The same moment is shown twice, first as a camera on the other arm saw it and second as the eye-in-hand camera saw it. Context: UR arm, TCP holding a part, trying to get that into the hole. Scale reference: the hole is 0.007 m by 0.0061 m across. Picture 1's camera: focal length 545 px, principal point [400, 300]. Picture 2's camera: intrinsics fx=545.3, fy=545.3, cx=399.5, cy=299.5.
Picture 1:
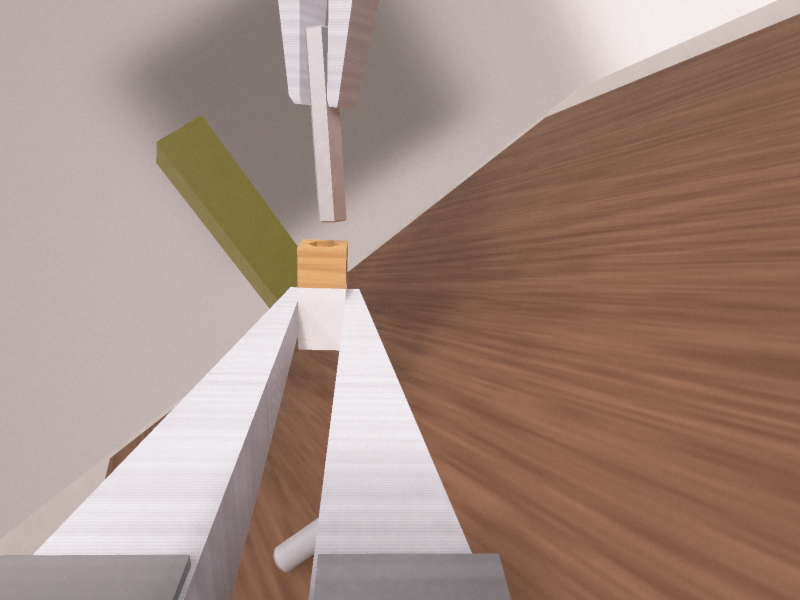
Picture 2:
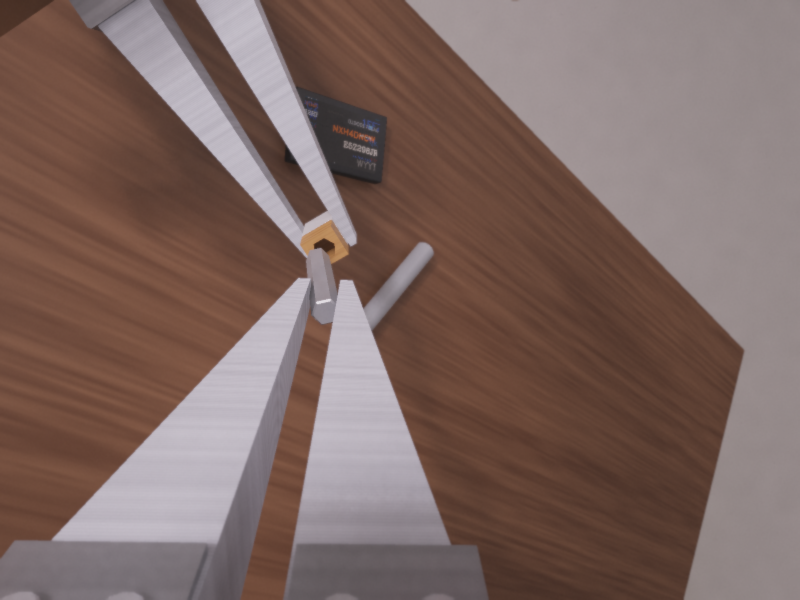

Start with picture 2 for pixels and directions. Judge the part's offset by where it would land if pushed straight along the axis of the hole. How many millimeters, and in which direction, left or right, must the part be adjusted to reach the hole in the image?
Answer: 1.7 mm, right

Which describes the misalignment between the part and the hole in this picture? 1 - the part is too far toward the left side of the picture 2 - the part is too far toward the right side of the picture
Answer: 1

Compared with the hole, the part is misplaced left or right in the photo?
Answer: Left

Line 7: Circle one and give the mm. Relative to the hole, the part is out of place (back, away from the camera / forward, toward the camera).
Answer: Back, away from the camera, 1.1 mm

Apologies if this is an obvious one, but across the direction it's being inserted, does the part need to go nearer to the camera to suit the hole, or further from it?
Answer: nearer

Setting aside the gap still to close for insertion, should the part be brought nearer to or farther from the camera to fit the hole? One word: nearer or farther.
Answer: nearer

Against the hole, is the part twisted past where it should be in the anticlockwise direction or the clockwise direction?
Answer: clockwise

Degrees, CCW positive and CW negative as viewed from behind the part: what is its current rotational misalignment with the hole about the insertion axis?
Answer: -20°

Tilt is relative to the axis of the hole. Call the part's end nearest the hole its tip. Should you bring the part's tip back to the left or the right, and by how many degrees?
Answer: The right, 5°
